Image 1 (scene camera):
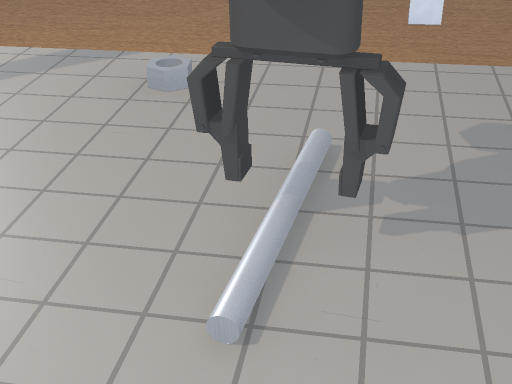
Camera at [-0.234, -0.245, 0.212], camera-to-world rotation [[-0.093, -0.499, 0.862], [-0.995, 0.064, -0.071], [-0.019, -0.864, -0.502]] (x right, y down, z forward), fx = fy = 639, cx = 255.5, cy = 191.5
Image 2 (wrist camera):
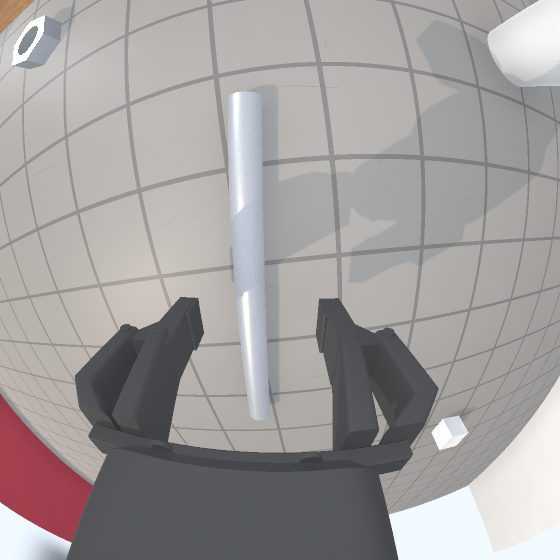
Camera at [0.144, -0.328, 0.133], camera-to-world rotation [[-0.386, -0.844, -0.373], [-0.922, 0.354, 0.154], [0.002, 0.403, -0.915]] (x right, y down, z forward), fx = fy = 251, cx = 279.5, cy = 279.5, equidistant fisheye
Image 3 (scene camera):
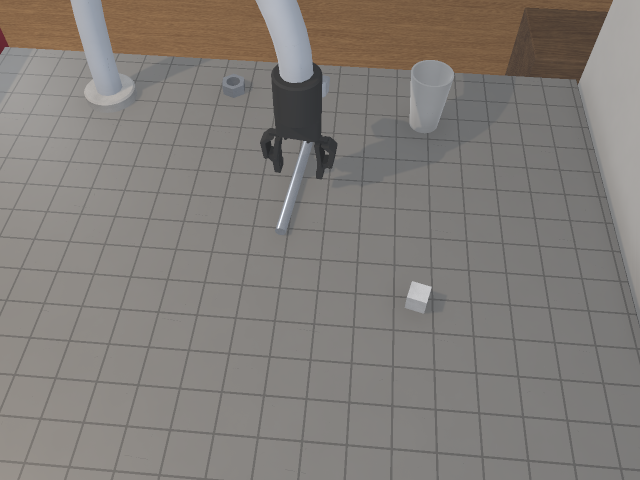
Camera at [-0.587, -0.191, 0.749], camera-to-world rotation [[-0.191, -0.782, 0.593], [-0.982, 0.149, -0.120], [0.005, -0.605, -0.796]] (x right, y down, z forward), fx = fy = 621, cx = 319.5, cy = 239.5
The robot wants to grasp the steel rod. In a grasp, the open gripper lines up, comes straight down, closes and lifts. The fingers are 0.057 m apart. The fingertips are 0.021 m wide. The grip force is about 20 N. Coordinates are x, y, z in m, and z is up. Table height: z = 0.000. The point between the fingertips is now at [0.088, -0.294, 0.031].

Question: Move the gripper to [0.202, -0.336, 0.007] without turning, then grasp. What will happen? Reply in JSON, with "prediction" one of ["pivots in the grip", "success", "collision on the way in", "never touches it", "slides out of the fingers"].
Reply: {"prediction": "never touches it"}
